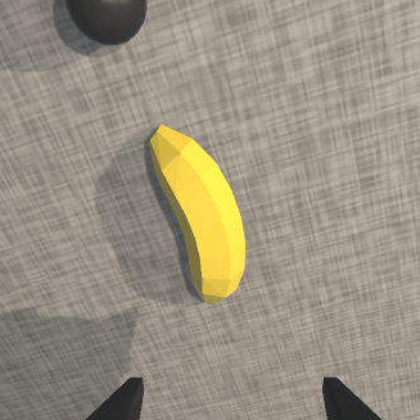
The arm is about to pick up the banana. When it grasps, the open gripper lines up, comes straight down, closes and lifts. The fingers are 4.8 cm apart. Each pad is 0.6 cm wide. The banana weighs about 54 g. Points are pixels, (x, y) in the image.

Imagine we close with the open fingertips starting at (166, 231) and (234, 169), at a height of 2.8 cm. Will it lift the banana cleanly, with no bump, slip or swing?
No
